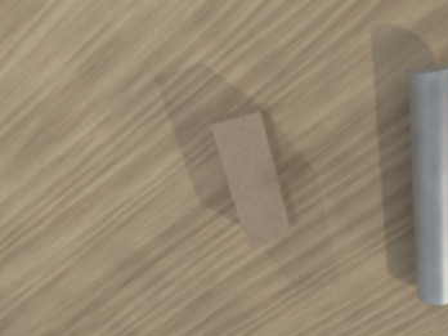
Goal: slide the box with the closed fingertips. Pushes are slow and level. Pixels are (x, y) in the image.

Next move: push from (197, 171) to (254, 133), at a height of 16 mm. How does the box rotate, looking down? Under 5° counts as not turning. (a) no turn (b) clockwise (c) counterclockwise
b

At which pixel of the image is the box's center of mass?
(253, 177)
